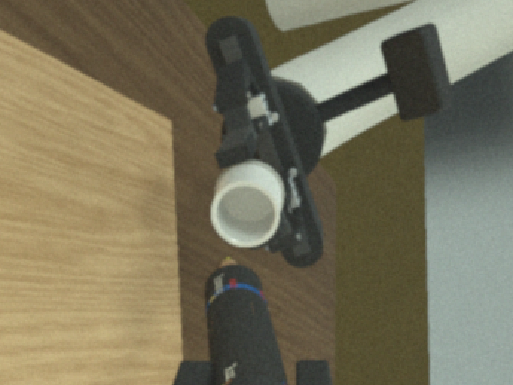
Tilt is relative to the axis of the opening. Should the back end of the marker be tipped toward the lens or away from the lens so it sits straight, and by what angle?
Away from the lens, 4°
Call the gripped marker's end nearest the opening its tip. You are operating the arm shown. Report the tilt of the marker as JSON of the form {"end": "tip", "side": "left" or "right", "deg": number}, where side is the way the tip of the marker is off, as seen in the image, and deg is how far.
{"end": "tip", "side": "left", "deg": 8}
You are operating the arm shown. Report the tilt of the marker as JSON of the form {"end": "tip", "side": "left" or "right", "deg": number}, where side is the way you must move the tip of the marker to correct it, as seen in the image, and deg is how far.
{"end": "tip", "side": "right", "deg": 8}
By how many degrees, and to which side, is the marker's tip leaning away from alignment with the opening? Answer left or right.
8 degrees, left
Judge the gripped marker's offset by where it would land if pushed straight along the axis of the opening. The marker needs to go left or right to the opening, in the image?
Right
